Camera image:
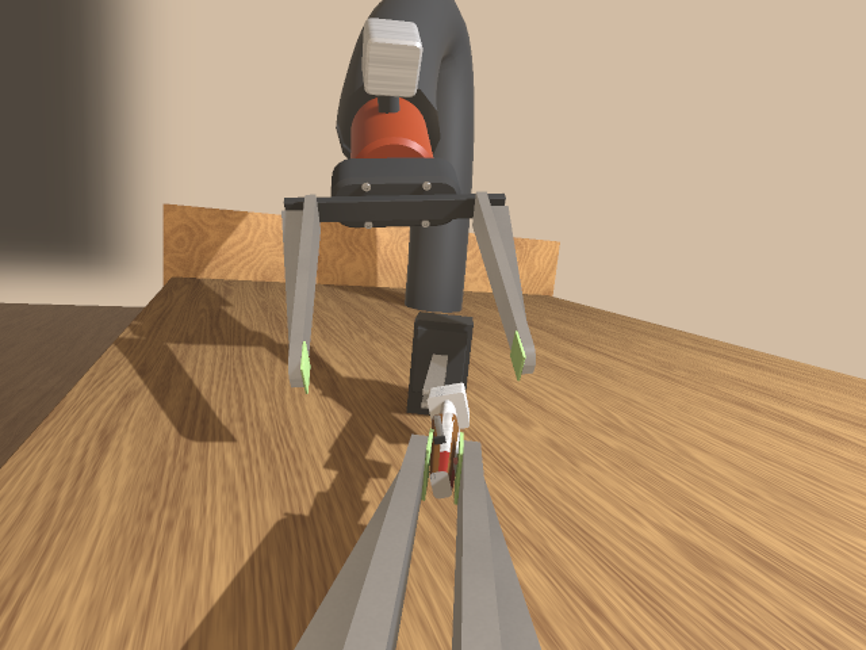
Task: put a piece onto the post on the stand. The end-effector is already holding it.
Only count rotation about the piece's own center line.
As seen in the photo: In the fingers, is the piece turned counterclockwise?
Yes

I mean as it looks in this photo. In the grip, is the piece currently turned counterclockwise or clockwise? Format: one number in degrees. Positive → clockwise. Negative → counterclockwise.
-17

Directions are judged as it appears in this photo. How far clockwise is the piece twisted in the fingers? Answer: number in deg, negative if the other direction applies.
-17

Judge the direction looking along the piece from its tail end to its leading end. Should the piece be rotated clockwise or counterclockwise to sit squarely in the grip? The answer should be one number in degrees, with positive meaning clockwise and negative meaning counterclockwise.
+17
